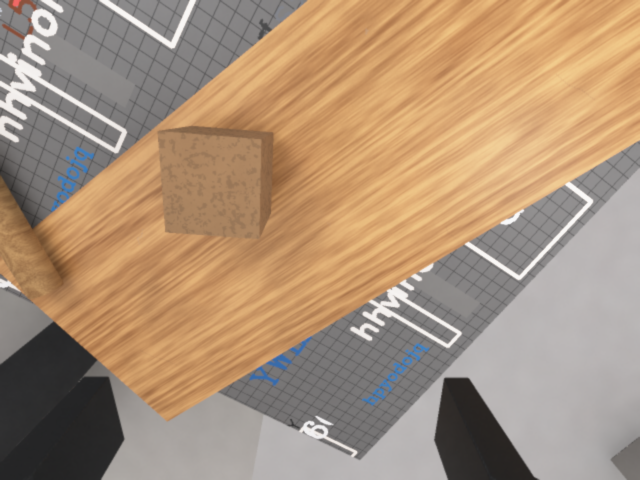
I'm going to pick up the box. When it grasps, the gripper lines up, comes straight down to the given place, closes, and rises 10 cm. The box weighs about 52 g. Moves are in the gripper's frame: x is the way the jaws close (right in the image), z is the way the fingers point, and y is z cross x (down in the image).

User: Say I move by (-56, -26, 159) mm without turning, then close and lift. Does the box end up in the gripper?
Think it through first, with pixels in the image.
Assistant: Open fingertips: (154, 181) and (280, 182)
Their height above the table: 40 mm
Way in: clear.
The fingers overlap it by 18 mm from their tips.
Width at the pads: 59 mm
Once gripped, the pads press on it head-on.
Weight: about 52 g
Center of mass: (223, 178), 1 mm horizontally from the middle of where it's gripped
The pads can hold that.
Answer: Yes.

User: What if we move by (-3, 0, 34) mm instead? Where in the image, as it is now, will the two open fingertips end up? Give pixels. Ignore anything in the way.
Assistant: (161, 330) and (399, 331)

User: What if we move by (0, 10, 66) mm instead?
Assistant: (201, 306) and (388, 306)

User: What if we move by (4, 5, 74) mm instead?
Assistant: (214, 287) and (394, 288)

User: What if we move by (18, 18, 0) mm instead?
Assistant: (197, 460) and (498, 461)
